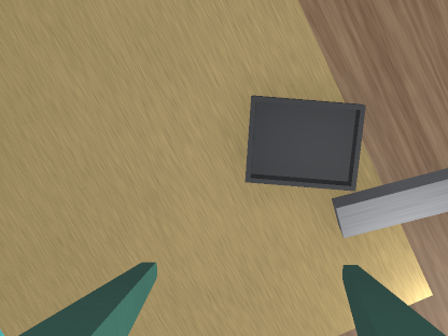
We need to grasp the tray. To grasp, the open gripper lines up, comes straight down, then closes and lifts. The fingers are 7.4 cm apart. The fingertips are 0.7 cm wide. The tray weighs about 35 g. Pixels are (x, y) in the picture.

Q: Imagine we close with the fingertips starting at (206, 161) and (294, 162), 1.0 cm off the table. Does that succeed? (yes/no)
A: yes
